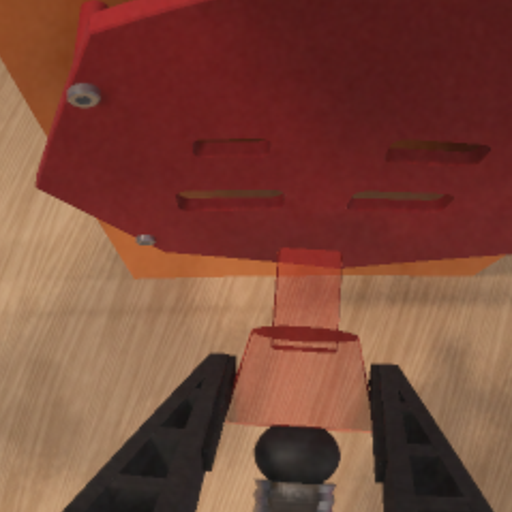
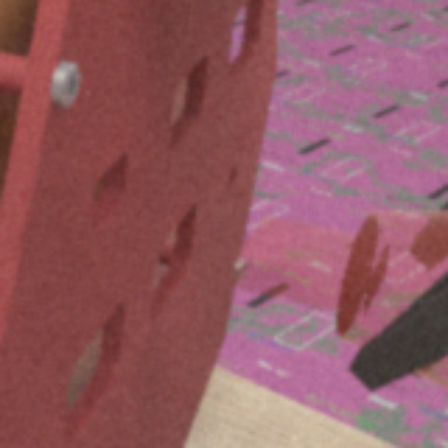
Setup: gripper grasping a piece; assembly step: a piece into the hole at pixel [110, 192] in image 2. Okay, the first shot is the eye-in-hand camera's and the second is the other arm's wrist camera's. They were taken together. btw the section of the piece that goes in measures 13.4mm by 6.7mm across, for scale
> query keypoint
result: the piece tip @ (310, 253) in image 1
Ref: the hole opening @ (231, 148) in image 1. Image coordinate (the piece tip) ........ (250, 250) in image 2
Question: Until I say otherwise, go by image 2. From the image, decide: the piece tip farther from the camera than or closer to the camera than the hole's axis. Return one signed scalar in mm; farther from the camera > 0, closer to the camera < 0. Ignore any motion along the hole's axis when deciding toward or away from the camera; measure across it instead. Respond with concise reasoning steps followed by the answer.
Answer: Image 2: tip at (250, 250), hole at (110, 192)
Image 1: tip at (310, 253), hole at (231, 148)
Let g be the gap along the axis, d the offset away from image 2's camera, and s the offset downward in image 2
s ≈ 4.4 mm
In image 2 it looks 23.3 mm out along the axis: 0.96 g + 0.27 d = 23.3
In image 1 it looks 16.5 mm across the axis (right is positive): 0.9 d - 0.44 s = 16.5
Solving: g = 18.5 mm, d = 20.5 mm
So: 20.5

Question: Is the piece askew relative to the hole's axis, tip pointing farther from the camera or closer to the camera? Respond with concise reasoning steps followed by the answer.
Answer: If it were straight, the piece would be seen about 80° from end-on
It's seen about 75° from end-on
Its rear end leans 80 - 75 = 5° closer to the camera, so its tip points farther from the camera
So: farther

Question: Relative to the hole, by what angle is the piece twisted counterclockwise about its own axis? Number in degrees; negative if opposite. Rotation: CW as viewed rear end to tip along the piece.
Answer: 7

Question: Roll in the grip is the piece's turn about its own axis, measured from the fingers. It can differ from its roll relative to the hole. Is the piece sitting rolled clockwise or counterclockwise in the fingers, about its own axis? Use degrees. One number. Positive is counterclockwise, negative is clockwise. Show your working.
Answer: Across its tip, its midline runs from (250, 267) to (251, 233)
Square in the fingers, that would run from (250, 267) to (251, 233)
So it's rolled about 0°
So: 0

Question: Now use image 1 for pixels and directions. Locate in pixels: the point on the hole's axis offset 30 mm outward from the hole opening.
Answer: (232, 296)

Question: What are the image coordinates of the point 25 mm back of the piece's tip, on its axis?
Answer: (302, 371)

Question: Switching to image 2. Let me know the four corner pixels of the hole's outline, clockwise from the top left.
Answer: (128, 147), (124, 199), (90, 240), (94, 185)

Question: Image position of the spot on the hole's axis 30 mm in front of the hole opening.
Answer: (312, 232)

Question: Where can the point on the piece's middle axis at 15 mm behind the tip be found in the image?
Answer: (342, 271)

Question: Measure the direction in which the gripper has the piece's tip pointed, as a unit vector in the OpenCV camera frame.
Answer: [-0.89, -0.15, 0.44]

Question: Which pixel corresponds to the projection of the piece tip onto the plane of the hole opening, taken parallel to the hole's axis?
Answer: (138, 228)

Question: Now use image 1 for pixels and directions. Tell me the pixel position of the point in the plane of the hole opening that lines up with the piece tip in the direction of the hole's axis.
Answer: (307, 173)
